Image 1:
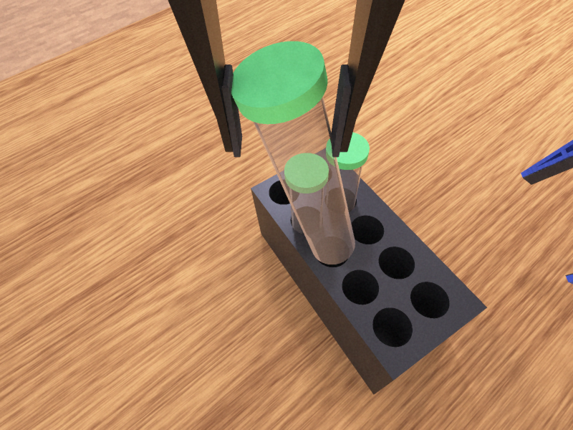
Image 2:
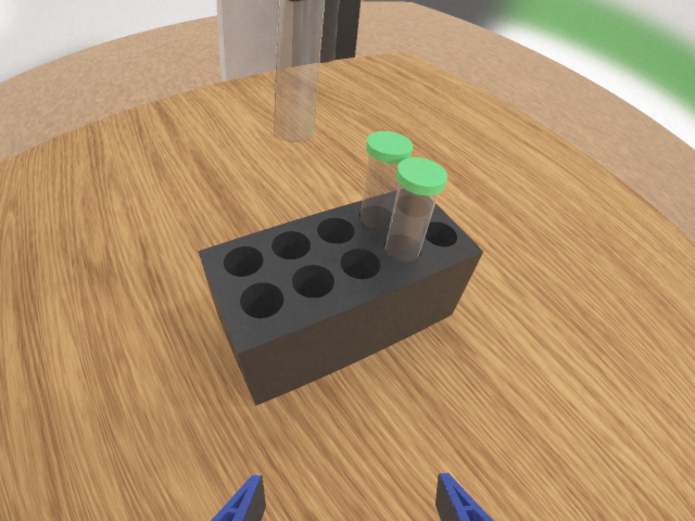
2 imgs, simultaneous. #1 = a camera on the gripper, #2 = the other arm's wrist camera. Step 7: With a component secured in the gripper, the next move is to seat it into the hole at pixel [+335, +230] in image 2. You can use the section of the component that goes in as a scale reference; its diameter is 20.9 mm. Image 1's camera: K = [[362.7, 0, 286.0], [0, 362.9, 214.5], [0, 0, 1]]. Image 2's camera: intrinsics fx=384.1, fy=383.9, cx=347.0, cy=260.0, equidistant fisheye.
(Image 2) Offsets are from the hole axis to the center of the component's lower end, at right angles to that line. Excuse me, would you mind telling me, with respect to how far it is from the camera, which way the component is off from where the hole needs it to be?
Too far from the camera

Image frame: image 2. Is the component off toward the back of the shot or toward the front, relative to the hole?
Toward the back

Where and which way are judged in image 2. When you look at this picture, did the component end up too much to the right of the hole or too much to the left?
left

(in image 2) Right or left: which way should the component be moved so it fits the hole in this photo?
right

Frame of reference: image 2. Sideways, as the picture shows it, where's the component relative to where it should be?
Too far left

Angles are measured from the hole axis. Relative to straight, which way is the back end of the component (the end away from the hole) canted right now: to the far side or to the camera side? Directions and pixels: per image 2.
Far side
